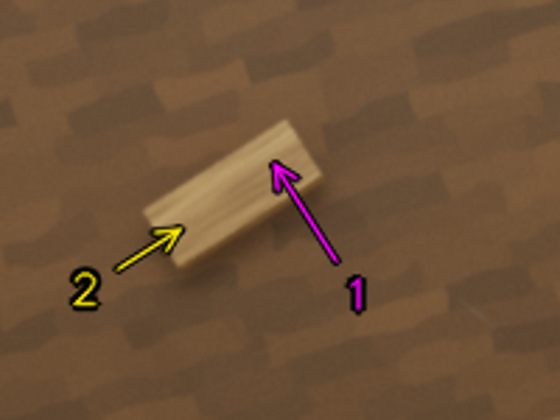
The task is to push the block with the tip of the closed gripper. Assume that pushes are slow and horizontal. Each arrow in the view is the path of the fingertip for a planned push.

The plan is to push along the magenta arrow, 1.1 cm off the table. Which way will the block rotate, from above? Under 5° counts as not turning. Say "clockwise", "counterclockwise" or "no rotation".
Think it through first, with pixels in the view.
The push goes from [336, 261] to [275, 165].
In the view, it goes mostly up.
The center of mass is at [235, 195].
The push's line passes right of the center of mass.
Pushing up, right of the center of mass, turns it counterclockwise.
Answer: counterclockwise
